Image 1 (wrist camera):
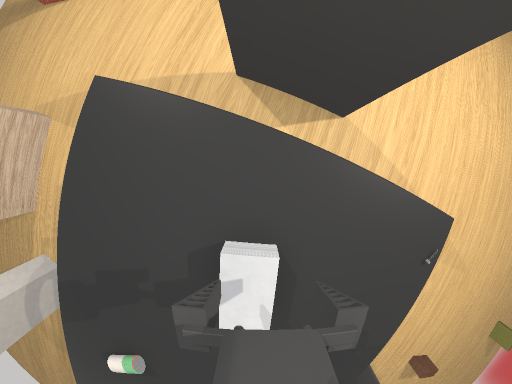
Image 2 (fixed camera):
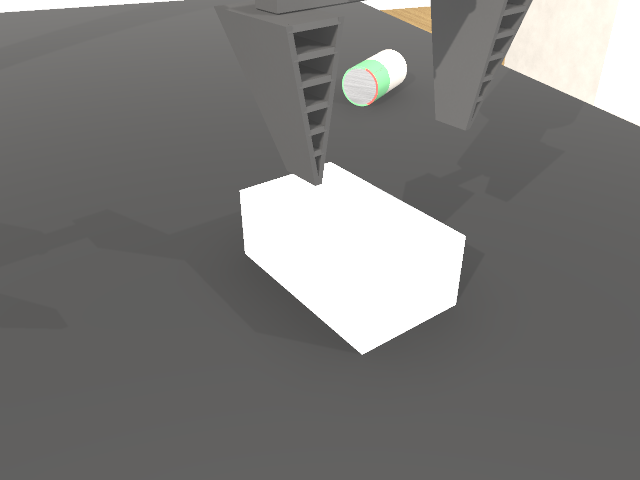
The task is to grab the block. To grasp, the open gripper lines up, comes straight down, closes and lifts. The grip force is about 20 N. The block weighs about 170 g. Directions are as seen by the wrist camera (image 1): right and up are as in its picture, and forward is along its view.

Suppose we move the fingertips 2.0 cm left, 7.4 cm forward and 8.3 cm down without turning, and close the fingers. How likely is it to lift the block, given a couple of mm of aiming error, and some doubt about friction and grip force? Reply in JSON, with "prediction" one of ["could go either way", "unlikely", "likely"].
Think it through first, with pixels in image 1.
Open fingertips: (216, 323) and (275, 326)
Their height above the table: 2.0 cm
Way in: clear.
The fingers overlap it by 1.6 cm from their tips.
Width at the pads: 5.4 cm
Once gripped, the pads press on it head-on.
Weight: about 170 g
Center of mass: (247, 288), 4.7 cm horizontally from the middle of where it's gripped
The pads can hold that.
Answer: {"prediction": "likely"}
